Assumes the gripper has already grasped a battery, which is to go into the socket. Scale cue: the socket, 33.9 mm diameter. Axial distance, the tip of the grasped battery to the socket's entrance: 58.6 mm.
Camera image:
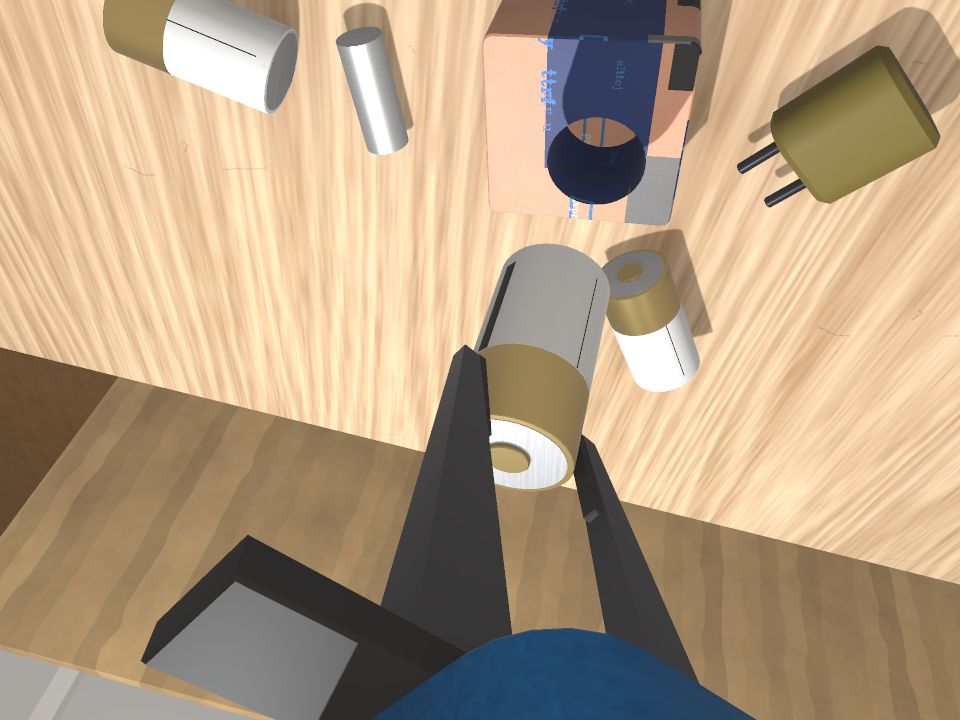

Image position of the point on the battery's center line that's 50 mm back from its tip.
[517, 420]

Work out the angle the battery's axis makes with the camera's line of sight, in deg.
45°

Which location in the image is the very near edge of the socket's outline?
[604, 118]

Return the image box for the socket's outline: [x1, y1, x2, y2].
[547, 117, 645, 204]

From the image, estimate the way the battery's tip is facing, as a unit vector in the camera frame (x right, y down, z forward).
[0.25, -0.75, 0.61]

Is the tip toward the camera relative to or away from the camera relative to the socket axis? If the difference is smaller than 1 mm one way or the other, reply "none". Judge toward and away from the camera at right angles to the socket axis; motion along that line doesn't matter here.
Away

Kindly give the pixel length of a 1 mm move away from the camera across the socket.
2.6

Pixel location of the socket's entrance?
[595, 163]

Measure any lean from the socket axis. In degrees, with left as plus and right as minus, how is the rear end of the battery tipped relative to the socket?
+3°

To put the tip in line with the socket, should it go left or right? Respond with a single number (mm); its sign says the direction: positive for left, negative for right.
-5.4

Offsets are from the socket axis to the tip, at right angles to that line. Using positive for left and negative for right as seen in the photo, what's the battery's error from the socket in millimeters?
+5.4 mm

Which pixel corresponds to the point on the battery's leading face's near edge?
[561, 244]

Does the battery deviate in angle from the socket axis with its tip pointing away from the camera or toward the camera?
Toward

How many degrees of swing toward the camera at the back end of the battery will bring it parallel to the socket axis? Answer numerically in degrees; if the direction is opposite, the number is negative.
3

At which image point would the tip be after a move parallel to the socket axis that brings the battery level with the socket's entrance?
[577, 177]

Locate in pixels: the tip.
[554, 285]
